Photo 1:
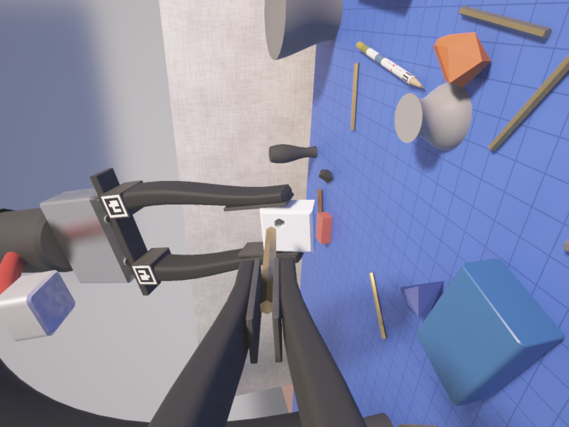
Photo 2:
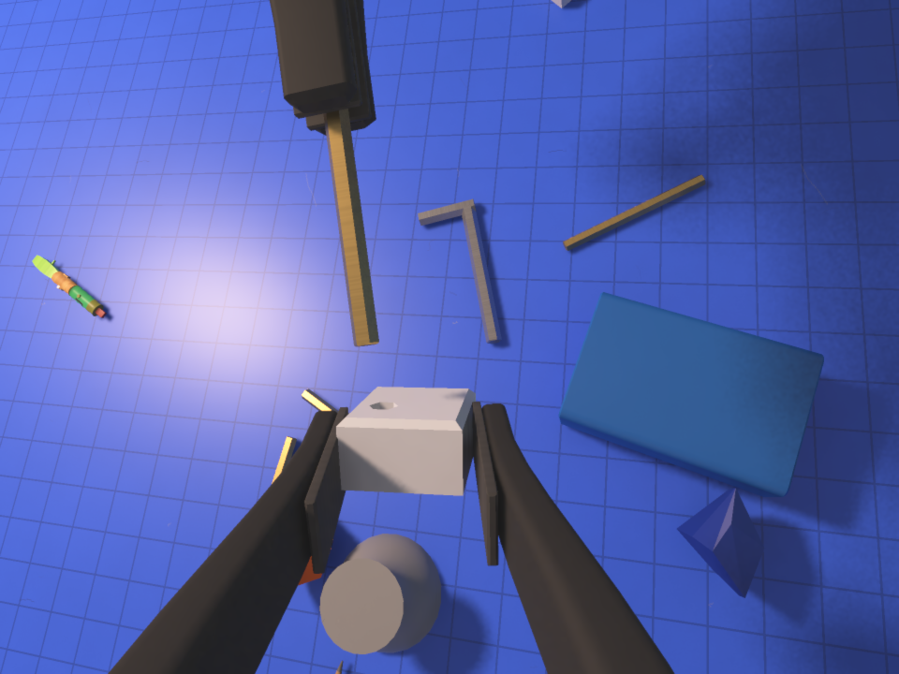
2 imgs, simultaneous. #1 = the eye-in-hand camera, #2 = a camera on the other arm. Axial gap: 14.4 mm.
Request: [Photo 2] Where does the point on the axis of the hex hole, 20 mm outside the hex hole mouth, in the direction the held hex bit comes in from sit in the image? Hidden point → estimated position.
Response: (380, 319)

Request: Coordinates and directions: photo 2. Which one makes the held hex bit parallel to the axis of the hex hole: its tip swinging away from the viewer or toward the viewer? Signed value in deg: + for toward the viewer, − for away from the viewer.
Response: -13

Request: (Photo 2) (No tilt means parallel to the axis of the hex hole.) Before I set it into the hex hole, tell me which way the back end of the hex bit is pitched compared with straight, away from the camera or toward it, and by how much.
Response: Away from the camera by 13°

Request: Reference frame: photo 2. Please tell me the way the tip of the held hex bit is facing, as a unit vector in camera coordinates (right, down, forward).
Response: [0.14, 0.99, -0.04]

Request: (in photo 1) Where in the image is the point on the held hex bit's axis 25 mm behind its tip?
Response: (270, 249)

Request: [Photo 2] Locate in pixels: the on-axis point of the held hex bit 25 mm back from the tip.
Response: (352, 236)

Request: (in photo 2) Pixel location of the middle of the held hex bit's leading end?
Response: (366, 345)

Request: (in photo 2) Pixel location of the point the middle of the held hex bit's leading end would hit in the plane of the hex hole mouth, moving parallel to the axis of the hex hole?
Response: (369, 407)

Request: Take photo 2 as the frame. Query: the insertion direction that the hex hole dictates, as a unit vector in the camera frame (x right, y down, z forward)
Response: [0.01, 0.99, 0.16]

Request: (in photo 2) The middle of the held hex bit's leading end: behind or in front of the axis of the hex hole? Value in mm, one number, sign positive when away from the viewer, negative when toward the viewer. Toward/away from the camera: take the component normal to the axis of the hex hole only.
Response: -1

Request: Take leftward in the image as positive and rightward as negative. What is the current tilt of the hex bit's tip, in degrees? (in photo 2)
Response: -6°

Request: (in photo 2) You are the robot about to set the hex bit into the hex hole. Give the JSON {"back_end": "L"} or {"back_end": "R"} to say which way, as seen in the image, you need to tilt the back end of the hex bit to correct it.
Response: {"back_end": "R"}

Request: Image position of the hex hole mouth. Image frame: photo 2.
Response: (383, 405)

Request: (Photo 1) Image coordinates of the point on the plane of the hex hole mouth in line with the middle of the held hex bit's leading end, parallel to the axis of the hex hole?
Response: (276, 218)

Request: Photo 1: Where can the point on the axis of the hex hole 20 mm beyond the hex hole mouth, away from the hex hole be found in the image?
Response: (272, 241)

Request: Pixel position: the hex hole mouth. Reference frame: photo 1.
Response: (279, 223)

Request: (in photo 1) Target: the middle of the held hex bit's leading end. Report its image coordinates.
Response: (271, 231)
